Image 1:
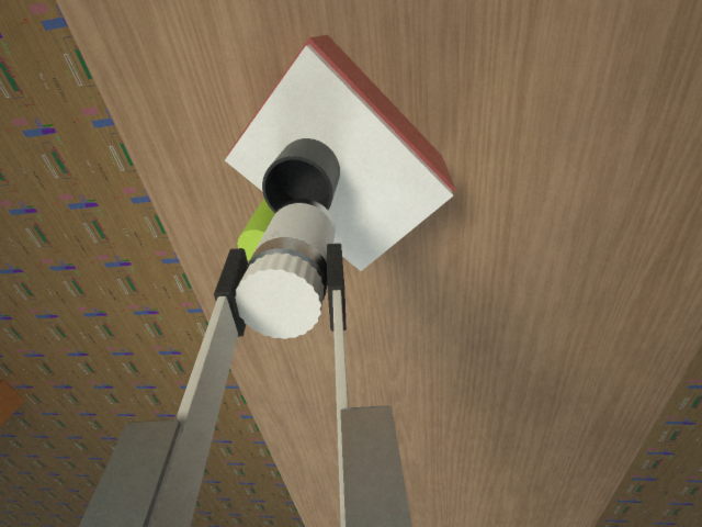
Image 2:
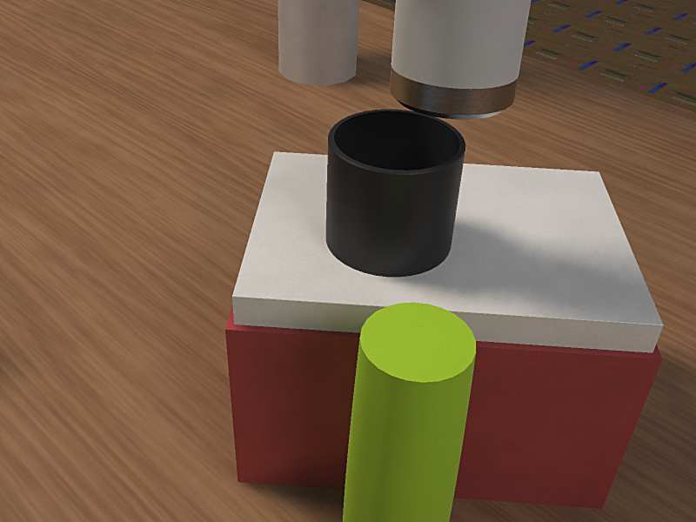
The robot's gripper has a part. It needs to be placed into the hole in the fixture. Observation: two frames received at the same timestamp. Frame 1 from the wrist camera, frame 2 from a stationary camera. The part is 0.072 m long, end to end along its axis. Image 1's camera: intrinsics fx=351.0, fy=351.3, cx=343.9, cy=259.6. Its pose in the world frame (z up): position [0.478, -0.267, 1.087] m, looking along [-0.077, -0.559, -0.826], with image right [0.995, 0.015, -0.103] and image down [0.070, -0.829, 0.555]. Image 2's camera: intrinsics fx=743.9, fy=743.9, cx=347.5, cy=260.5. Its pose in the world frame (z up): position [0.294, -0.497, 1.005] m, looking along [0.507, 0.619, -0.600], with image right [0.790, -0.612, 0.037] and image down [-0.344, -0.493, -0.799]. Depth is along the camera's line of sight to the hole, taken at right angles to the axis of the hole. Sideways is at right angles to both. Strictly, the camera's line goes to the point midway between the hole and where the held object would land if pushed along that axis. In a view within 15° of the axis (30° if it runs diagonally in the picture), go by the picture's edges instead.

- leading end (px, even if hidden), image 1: (304, 227)
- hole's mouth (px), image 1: (297, 192)
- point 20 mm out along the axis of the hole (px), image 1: (289, 207)
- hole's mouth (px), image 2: (396, 138)
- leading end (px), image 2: (450, 99)
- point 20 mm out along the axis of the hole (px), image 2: (402, 75)
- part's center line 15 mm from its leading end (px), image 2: (457, 46)
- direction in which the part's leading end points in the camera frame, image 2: [-0.04, 0.85, 0.52]
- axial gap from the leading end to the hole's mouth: 16.2 mm
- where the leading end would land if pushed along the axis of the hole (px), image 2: (444, 150)
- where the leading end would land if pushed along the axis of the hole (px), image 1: (309, 214)
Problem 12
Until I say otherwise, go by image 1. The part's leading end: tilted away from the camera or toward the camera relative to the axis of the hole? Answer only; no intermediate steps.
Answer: away
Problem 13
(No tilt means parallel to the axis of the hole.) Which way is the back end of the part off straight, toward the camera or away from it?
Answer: Toward the camera, by 5°.
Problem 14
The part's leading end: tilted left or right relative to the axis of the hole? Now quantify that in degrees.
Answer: left, 1 degree
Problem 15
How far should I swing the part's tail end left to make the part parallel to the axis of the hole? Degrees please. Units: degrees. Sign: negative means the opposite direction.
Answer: +1
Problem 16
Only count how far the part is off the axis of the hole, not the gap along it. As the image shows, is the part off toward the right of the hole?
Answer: Yes
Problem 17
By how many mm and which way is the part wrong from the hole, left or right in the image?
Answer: 12.0 mm right
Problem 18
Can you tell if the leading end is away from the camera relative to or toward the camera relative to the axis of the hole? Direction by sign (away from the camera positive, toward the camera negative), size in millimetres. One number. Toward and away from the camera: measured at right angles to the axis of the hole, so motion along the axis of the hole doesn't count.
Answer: +9.3
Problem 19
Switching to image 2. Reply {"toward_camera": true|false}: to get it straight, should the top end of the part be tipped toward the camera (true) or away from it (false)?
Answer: {"toward_camera": true}
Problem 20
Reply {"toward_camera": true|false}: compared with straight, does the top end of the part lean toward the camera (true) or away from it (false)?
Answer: {"toward_camera": false}
